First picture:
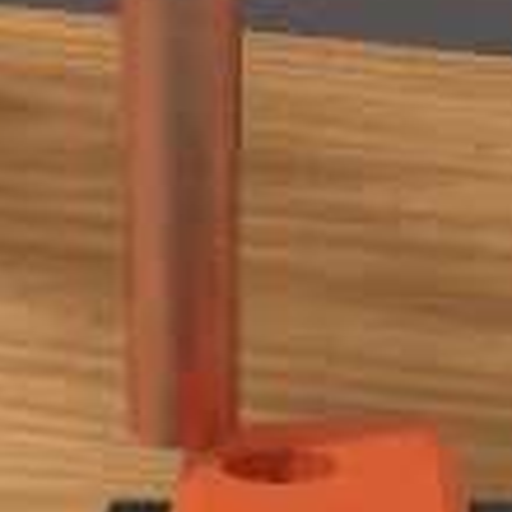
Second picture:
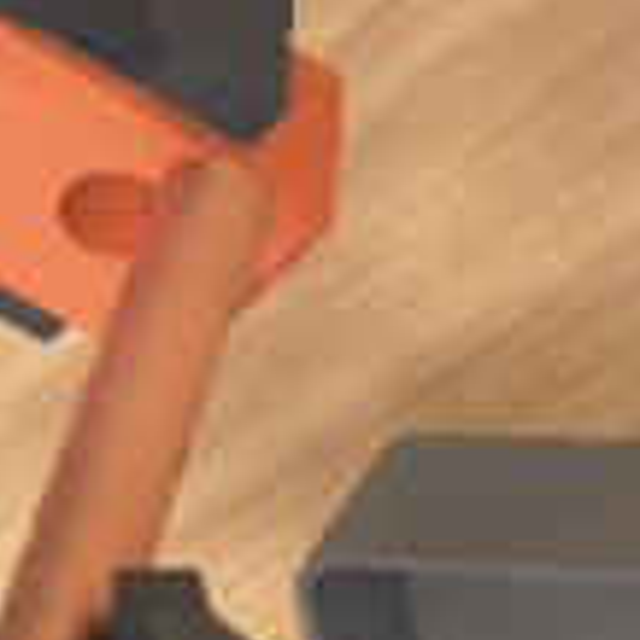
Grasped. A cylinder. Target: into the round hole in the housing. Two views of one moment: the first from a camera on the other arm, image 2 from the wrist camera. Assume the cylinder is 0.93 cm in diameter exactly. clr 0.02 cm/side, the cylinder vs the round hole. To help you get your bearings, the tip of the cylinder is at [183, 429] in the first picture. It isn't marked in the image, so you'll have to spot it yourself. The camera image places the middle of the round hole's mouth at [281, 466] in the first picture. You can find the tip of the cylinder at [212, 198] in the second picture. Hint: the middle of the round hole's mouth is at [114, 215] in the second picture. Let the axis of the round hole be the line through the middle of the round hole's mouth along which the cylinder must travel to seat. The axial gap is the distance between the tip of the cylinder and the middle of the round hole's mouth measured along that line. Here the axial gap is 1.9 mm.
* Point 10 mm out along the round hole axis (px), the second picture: [102, 296]
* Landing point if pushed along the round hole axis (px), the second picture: [214, 182]
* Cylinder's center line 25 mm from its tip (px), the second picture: [144, 393]
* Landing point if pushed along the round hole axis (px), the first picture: [184, 451]
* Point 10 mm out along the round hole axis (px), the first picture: [280, 346]
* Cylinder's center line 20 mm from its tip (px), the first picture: [181, 197]
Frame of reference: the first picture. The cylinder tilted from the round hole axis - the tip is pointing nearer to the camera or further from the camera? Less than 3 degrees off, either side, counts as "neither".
Further
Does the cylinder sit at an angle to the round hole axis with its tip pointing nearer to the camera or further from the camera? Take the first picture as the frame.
Further
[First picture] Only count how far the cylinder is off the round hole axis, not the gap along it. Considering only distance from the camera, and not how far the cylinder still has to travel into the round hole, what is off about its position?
It is too far from the camera
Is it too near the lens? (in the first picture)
No
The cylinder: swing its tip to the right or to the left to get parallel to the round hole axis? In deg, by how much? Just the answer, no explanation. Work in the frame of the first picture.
1 degree right
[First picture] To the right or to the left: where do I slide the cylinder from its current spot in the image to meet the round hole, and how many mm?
To the right, 8.1 mm
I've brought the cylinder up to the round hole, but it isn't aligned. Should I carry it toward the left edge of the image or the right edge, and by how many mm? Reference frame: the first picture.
The right edge, 8.1 mm
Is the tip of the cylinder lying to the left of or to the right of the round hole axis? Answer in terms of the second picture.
Right
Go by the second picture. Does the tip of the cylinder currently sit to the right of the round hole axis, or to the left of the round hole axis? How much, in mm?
8.0 mm right
